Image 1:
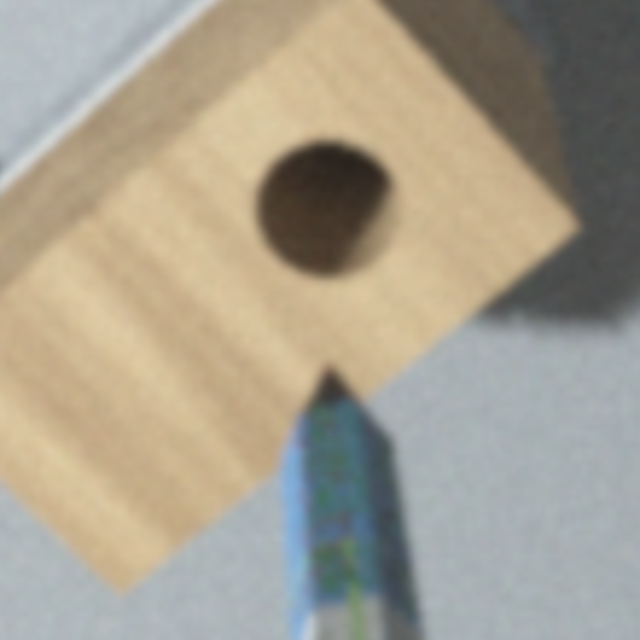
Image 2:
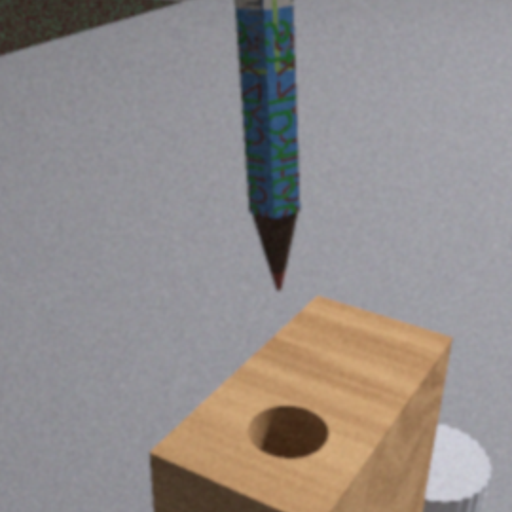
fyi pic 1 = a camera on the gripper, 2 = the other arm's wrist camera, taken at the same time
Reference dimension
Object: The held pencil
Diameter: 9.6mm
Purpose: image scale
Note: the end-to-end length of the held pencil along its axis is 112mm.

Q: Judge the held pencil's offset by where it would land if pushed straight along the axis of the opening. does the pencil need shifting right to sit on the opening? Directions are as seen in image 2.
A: yes

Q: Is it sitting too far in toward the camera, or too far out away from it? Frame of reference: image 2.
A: Too far out away from it

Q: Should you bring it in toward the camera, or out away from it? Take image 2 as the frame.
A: In toward the camera

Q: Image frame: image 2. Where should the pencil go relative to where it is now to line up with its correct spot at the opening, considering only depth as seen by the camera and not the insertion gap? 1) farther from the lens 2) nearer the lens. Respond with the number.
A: 2

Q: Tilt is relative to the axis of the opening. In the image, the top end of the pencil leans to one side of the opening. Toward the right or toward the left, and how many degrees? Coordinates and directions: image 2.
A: Toward the left, 4°
